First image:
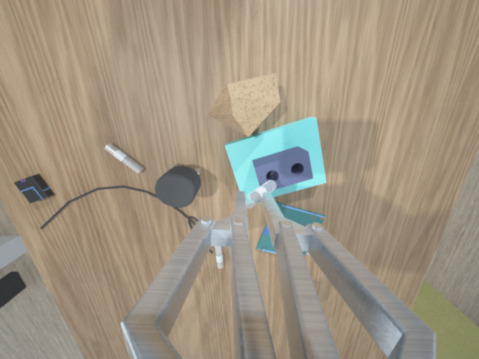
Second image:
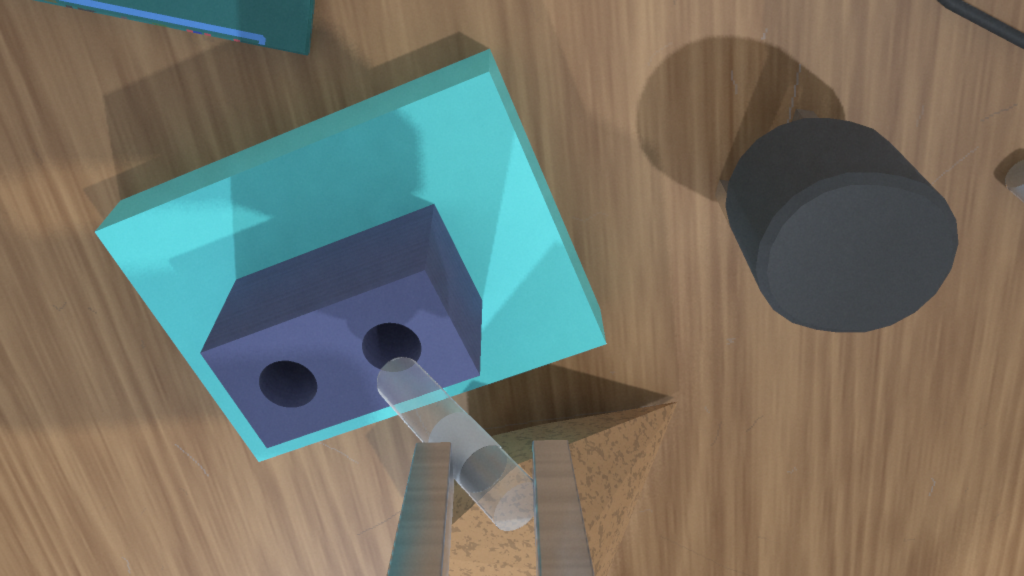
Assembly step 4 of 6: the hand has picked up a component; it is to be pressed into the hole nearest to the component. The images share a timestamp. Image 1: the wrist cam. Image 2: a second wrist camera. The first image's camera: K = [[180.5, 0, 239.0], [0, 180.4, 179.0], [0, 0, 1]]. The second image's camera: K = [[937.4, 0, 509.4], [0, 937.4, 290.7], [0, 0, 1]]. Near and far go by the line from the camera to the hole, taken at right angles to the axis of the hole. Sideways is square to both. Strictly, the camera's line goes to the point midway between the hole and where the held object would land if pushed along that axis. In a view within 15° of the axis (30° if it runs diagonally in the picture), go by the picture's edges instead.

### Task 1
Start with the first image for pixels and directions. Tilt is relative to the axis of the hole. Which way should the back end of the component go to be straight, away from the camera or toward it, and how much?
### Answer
Away from the camera, 19 degrees.
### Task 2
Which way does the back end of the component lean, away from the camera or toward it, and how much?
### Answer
Toward the camera, 19 degrees.
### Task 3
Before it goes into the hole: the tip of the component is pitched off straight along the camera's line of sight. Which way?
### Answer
Away from the lens
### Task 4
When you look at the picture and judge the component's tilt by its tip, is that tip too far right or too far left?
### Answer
The tip is too far right.
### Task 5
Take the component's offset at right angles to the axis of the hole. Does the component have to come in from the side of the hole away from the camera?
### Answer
Yes
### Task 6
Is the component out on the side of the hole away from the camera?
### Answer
Yes
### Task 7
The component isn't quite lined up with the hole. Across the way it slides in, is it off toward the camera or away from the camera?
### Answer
away
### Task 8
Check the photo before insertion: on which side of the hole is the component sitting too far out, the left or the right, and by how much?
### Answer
The left, 3.6 mm
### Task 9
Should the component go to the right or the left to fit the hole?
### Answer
It should go to the right.
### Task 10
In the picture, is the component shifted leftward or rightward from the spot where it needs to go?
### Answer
It's shifted leftward.
